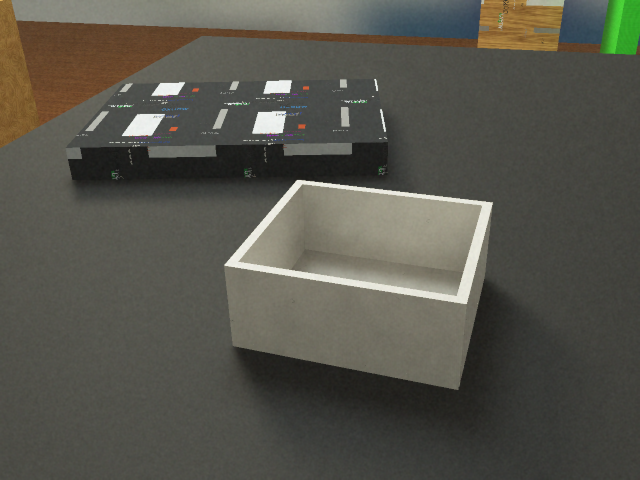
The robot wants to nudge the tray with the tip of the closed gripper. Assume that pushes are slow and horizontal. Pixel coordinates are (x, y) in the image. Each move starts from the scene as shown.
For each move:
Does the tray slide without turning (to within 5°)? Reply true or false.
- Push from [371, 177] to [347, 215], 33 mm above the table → false
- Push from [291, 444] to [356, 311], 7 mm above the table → true
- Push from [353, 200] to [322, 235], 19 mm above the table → false
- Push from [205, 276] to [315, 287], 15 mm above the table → false
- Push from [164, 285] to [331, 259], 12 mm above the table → false
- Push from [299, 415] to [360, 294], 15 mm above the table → true
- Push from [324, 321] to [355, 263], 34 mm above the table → true
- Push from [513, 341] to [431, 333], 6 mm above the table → false
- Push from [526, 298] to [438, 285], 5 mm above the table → false
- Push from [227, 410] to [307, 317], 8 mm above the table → false
